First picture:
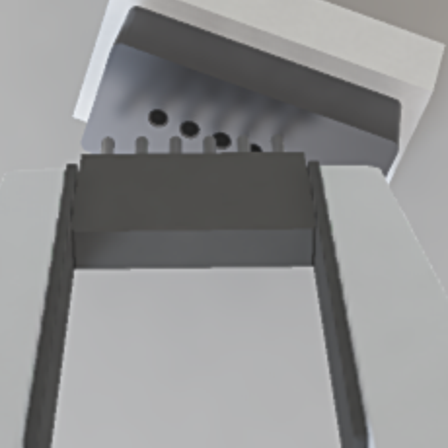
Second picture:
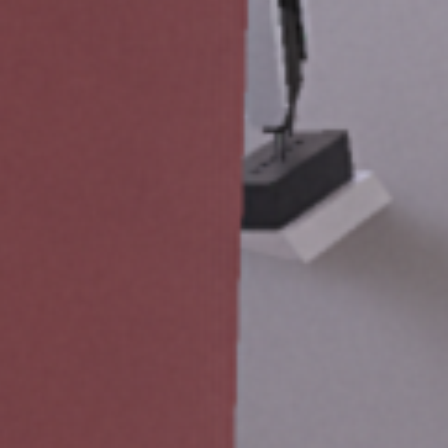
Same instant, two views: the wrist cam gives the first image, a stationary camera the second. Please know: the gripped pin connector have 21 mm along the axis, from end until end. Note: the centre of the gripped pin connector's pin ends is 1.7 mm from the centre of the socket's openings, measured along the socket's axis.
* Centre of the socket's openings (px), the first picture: [236, 146]
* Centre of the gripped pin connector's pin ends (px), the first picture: [192, 141]
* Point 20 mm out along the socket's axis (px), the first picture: [208, 256]
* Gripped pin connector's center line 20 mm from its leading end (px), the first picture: [193, 241]
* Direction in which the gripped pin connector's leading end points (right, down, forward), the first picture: [-0.01, -0.46, 0.89]
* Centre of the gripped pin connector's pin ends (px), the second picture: [287, 139]
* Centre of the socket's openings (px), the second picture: [278, 156]
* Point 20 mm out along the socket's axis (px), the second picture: [261, 50]
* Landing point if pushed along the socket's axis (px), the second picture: [288, 148]
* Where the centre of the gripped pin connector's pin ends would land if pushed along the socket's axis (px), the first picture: [195, 133]
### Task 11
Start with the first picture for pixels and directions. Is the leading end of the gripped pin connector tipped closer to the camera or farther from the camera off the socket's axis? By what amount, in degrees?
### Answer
Farther, 6°
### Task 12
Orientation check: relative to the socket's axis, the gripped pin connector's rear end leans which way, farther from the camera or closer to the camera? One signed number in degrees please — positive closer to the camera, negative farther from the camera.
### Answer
6
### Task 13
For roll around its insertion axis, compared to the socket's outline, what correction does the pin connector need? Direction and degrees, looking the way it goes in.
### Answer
Clockwise 18°
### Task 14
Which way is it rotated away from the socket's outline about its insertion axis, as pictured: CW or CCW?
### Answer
CCW
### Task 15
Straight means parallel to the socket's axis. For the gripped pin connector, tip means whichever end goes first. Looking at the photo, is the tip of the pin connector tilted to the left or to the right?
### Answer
To the left.
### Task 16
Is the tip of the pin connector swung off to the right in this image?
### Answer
No.
